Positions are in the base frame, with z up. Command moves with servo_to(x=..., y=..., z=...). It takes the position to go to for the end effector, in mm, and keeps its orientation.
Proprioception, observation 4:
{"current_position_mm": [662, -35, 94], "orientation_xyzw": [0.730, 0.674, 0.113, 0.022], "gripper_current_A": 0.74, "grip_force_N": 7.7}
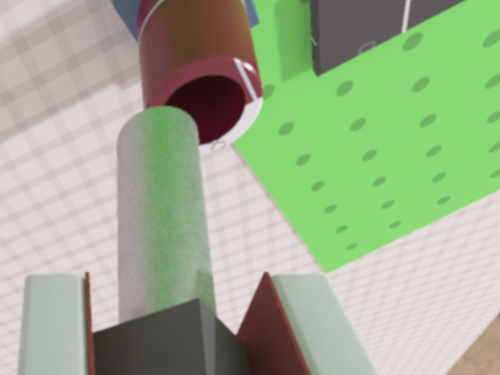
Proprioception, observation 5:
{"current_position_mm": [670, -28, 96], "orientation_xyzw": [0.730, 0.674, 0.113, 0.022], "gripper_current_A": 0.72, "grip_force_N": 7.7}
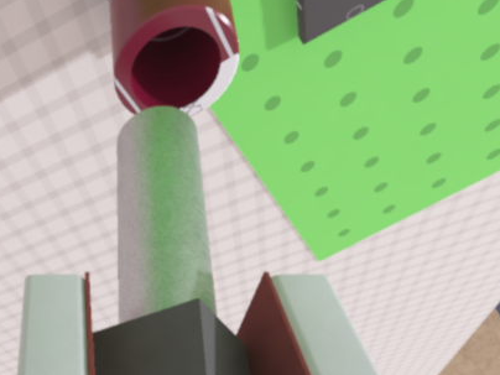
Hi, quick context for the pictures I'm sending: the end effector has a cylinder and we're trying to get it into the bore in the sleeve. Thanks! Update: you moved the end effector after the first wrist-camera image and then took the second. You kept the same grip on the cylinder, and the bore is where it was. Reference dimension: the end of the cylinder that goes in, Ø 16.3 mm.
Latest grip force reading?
7.7 N
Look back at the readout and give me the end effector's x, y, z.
[670, -28, 96]
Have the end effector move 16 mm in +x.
servo_to(x=686, y=-28, z=96)
